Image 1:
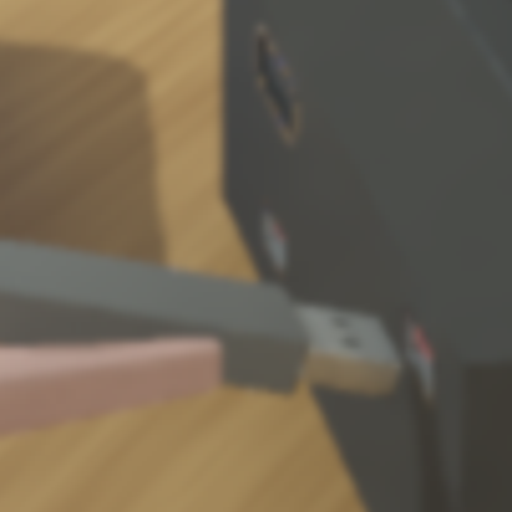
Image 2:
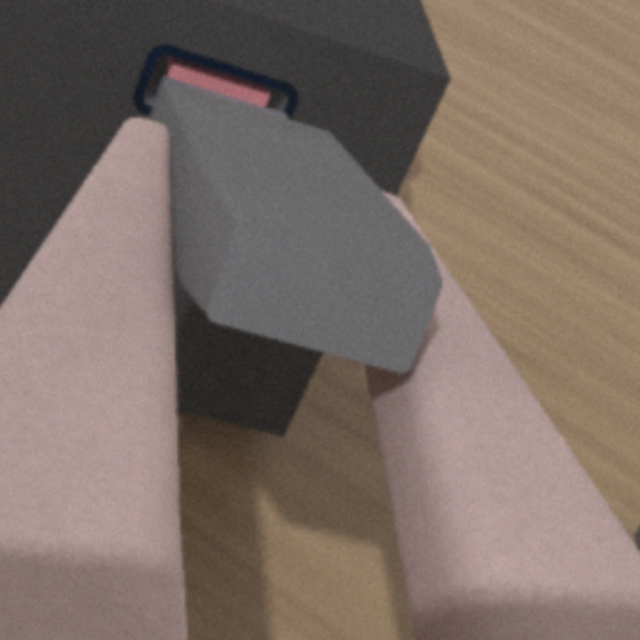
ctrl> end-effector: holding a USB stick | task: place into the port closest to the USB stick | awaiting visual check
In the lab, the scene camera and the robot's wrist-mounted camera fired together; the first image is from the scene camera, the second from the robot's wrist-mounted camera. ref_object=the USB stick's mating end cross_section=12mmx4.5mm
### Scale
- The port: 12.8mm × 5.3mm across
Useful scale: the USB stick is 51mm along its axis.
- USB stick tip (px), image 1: (385, 357)
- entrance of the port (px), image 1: (418, 355)
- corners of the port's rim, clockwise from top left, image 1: (406, 310), (432, 359), (431, 400), (405, 350)
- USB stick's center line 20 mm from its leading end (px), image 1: (225, 330)
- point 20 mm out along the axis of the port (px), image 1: (253, 366)
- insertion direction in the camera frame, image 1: [1.00, -0.06, 0.08]
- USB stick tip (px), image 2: (217, 117)
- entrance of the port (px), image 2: (216, 98)
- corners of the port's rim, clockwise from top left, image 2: (159, 52), (290, 94), (270, 142), (141, 102)
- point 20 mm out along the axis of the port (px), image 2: (224, 203)
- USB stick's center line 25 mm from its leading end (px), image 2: (260, 188)
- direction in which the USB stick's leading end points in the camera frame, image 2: [-0.16, -0.31, 0.94]
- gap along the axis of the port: 4 mm
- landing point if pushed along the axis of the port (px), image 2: (216, 98)
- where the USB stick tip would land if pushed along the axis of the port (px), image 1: (418, 355)

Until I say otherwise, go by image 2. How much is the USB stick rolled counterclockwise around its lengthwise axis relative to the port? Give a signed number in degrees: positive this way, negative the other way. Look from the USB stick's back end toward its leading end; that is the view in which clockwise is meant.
0

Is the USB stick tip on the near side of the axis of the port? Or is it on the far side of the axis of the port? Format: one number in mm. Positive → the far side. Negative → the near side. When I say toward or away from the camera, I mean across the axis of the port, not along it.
0

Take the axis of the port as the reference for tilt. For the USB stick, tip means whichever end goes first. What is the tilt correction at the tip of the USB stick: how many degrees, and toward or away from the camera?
13° toward the camera

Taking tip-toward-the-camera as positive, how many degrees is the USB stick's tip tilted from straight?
-13 degrees

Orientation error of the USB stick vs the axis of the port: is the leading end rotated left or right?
left

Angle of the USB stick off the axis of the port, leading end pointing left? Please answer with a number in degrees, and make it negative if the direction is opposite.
+6
